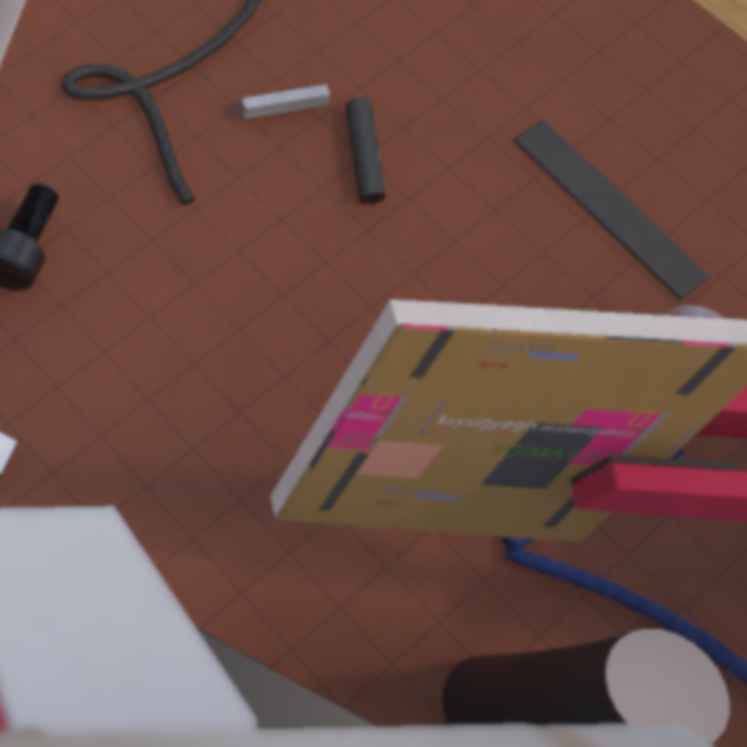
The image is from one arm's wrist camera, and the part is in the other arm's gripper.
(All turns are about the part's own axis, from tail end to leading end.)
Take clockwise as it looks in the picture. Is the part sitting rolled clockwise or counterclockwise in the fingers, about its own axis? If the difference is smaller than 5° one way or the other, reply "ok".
counterclockwise

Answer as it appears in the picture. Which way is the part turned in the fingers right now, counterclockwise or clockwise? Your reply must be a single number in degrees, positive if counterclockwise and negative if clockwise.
13
